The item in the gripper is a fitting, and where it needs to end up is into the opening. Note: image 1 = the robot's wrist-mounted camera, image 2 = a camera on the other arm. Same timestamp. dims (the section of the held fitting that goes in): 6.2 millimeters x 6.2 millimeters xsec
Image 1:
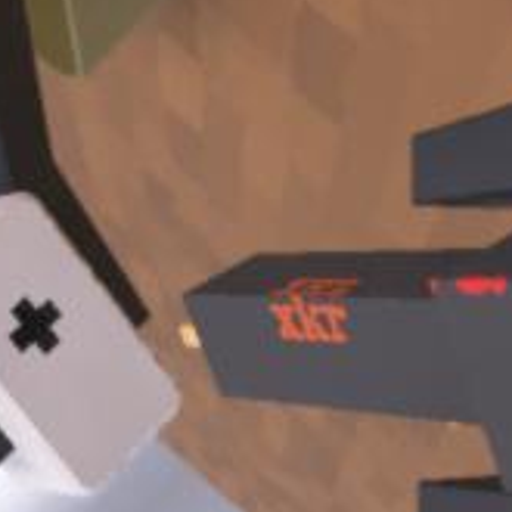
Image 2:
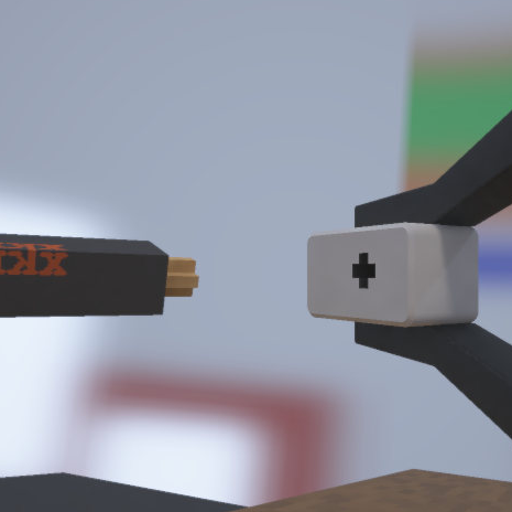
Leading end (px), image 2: [192, 277]
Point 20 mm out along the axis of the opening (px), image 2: [277, 270]
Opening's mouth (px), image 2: [363, 270]
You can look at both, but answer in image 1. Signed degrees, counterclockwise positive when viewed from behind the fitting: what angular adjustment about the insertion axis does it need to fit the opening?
+14.8
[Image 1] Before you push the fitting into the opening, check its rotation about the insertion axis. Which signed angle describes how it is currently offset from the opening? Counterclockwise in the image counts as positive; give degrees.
-14.8°
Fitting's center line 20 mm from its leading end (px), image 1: [322, 327]
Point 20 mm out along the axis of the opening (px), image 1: [114, 322]
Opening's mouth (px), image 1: [35, 325]
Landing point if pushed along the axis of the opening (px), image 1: [49, 328]
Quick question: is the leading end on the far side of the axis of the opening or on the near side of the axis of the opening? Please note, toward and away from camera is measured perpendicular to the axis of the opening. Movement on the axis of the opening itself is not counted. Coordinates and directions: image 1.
Far side
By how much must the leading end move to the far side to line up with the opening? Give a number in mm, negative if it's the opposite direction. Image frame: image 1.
-1.8
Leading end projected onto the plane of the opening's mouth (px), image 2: [359, 276]
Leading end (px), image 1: [205, 322]
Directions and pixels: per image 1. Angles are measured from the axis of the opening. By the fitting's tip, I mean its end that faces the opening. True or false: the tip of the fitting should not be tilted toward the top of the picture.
True
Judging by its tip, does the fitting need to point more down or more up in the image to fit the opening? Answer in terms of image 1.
down
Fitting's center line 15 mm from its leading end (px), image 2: [99, 275]
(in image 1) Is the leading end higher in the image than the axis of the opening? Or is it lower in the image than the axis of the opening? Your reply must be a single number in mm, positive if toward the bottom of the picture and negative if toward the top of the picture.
+0.4
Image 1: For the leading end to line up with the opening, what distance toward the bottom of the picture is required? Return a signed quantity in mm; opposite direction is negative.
-0.4
